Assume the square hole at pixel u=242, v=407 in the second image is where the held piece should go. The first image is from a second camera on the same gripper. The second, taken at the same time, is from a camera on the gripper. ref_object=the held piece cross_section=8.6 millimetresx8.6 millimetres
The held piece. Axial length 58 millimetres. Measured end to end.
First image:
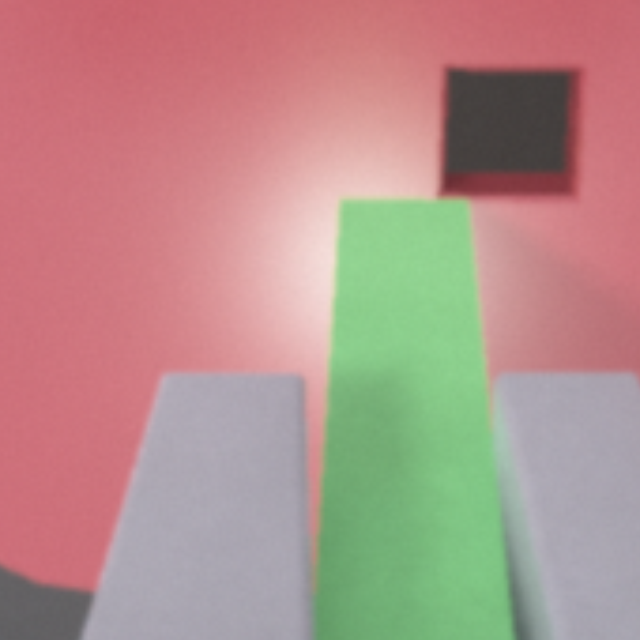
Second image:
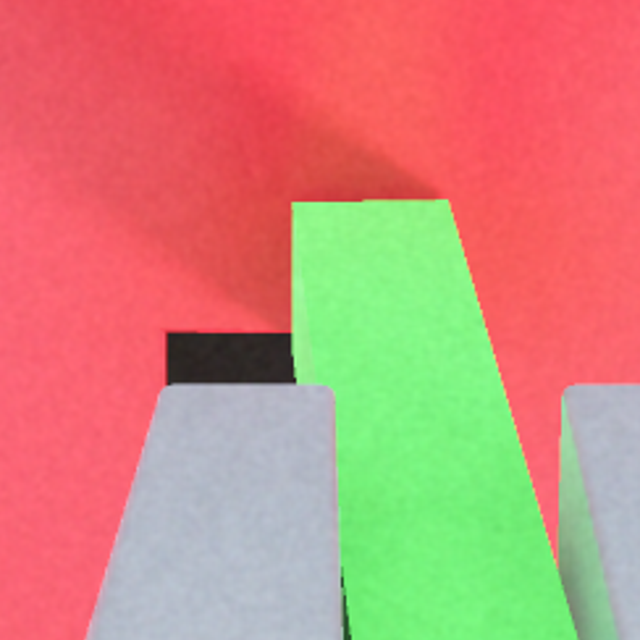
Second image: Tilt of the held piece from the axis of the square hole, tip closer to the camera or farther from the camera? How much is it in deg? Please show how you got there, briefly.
Tip at (368, 270)
30 mm back along its center line: (420, 529)
If it were straight, that would be at (386, 529)
The difference has a component of 0.7 px farther from the camera
At about 20.23 px/mm, that's 0.7 / 20.23 = 0.0 mm
Its rear end leans asin(0.0 / 30) = 0° that way
So: 0 degrees
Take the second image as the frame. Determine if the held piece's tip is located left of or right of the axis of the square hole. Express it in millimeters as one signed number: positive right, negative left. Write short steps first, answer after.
Tip at (368, 270), square hole at (242, 407)
Gap along the axis ≈ 0.3 mm
Pushed straight in, it lands at (368, 268)
Its miss has a component of 127.7 px right
Scale that way ≈ 17.75 px/mm
Offset = 127.7 / 17.75 = 7.2 mm
So: 7.2
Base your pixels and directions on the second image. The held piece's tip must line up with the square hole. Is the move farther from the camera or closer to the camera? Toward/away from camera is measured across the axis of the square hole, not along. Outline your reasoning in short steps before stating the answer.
The second image: tip at (368, 270), square hole at (242, 407)
The first image: tip at (402, 256), square hole at (511, 134)
Let g be the gap along the axis, d the offset away from the second image's camera, and s the offset to the right in the second image
s ≈ 7.2 mm
In the second image it looks -7.8 mm out along the axis: 0.43 g + 0.9 d - 0.05 s = -7.8
In the first image it looks 5.5 mm out along the axis: 0.34 g - 0.89 d - 0.3 s = 5.5
Solving: g = 0.4 mm, d = -8.5 mm
So: farther
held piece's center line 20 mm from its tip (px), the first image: (404, 384)
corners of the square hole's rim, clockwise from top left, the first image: (447, 69), (581, 71), (574, 198), (442, 196)
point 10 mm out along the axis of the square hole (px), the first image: (528, 186)
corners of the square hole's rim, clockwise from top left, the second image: (164, 334), (321, 336), (318, 479), (164, 477)
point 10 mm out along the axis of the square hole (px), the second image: (238, 489)
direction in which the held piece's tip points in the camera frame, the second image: [-0.05, -0.26, 0.96]
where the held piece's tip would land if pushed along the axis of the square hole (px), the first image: (402, 254)
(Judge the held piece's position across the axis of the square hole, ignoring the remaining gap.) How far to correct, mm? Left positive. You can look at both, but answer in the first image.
-8.9 mm
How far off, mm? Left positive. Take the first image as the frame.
8.9 mm
